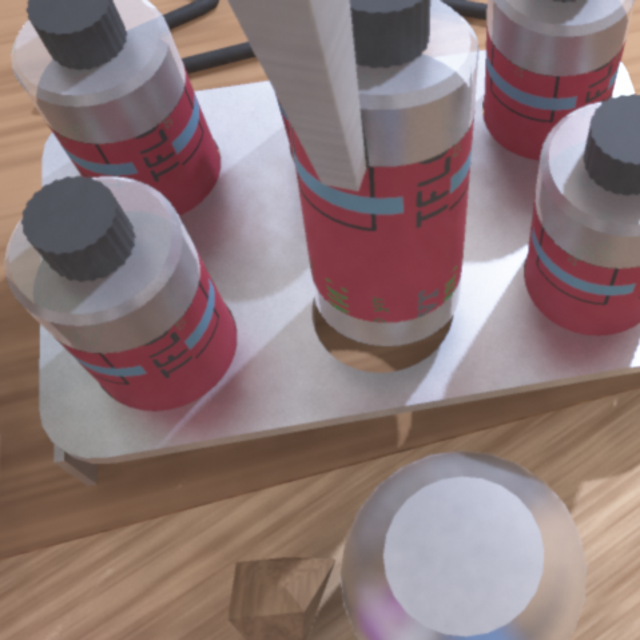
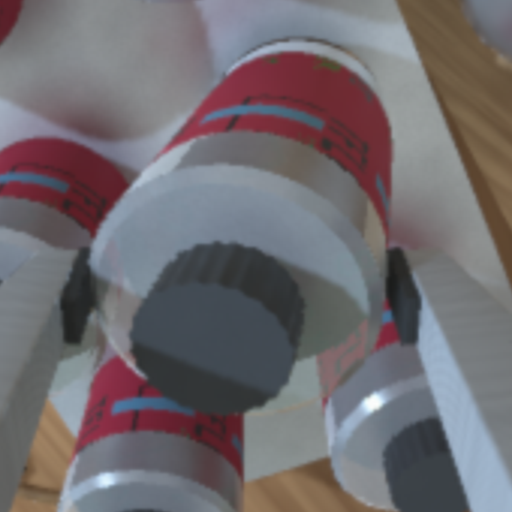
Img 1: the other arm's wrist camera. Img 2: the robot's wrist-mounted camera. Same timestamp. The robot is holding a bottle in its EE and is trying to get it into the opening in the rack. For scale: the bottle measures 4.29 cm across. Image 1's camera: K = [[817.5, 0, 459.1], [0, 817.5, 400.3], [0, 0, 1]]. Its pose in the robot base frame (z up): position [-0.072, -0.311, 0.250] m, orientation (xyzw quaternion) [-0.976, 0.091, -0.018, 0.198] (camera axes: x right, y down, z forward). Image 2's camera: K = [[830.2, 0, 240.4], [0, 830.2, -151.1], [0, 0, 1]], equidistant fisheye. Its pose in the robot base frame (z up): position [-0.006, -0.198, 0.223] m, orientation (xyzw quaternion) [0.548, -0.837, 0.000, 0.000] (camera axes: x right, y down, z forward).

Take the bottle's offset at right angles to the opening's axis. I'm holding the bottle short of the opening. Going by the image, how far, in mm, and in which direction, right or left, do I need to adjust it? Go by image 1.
2 mm, left
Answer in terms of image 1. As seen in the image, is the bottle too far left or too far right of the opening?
Too far right
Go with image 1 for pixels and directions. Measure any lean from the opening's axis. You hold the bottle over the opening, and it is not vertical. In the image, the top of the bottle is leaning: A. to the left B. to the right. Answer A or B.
B
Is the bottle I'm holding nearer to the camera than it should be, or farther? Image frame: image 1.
It's nearer than it should be.
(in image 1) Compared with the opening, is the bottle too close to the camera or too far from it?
Too close
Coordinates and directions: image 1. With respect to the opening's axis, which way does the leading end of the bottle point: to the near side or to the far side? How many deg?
Near side, 10 deg
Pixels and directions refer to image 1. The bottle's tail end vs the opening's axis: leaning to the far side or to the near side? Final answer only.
Far side
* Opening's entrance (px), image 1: [383, 308]
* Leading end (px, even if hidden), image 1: [388, 292]
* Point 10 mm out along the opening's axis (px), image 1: [380, 291]
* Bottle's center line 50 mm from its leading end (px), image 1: [383, 157]
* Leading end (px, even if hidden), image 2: [300, 128]
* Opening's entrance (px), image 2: [297, 123]
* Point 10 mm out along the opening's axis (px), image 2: [300, 137]
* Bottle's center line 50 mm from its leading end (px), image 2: [265, 216]
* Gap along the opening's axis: 10 mm
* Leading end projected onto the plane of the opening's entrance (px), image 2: [297, 114]
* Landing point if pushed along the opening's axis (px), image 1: [390, 309]
